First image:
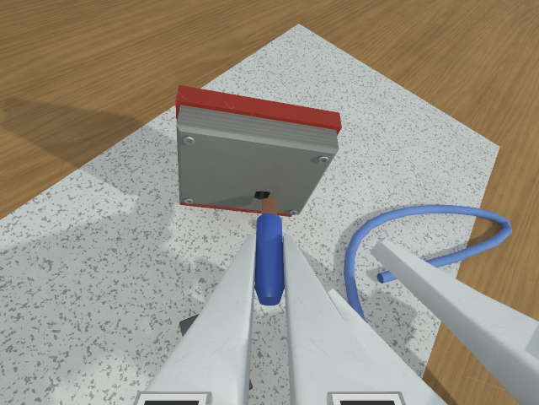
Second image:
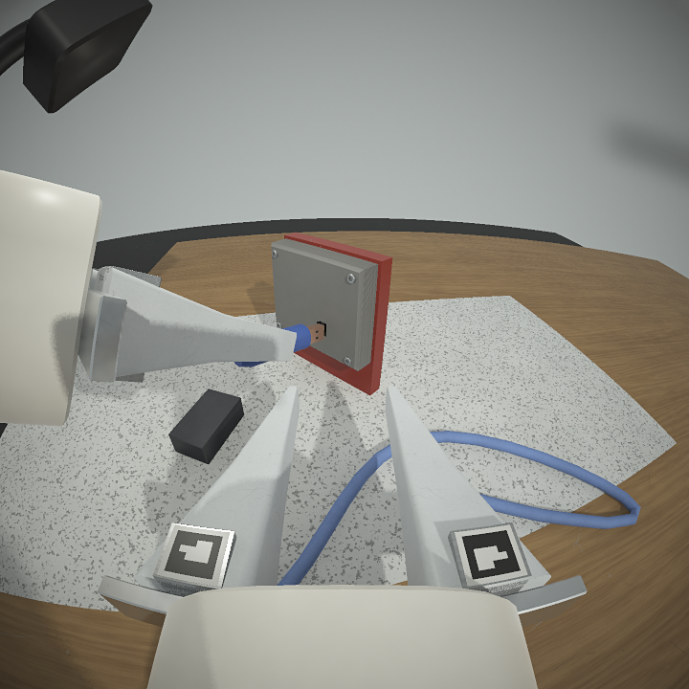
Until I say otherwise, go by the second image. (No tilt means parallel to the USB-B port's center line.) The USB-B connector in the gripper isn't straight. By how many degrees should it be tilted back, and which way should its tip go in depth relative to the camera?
4°, tip toward the camera

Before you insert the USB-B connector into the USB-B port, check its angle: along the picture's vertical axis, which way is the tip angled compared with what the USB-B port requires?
Down

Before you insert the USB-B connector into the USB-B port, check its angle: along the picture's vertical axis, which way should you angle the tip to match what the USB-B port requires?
Up

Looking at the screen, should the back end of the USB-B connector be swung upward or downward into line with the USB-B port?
downward

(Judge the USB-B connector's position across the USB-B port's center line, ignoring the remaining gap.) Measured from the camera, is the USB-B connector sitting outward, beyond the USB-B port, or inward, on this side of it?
Inward

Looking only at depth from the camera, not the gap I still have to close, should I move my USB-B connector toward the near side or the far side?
Toward the far side.

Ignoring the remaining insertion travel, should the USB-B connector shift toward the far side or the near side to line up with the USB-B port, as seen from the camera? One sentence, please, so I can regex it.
It should shift toward the far side.
